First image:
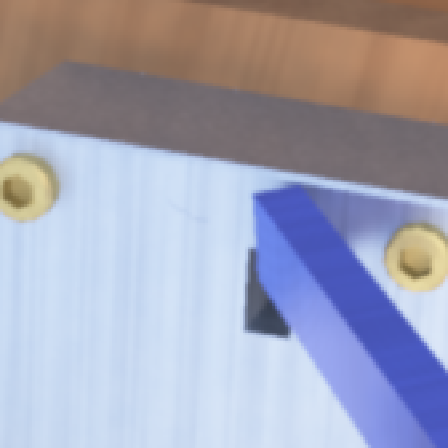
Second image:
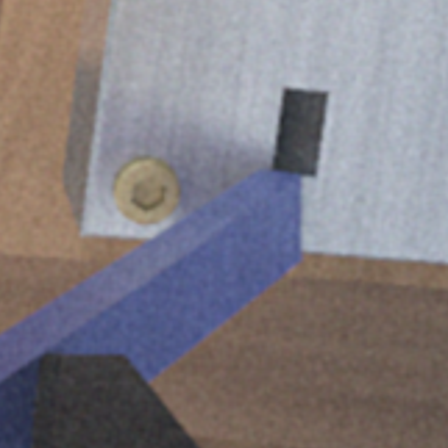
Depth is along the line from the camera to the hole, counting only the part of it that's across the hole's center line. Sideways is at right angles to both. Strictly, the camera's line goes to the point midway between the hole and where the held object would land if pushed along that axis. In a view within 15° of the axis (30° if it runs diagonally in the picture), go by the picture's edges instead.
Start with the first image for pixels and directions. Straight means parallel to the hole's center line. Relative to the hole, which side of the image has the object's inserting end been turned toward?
Left
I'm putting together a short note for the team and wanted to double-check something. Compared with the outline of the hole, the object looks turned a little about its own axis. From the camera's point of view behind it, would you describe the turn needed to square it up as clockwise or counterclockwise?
Clockwise
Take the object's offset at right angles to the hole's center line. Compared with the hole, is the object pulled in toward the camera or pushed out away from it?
Pulled in
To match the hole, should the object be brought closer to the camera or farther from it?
Farther
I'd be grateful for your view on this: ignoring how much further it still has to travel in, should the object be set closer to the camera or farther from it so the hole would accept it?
farther
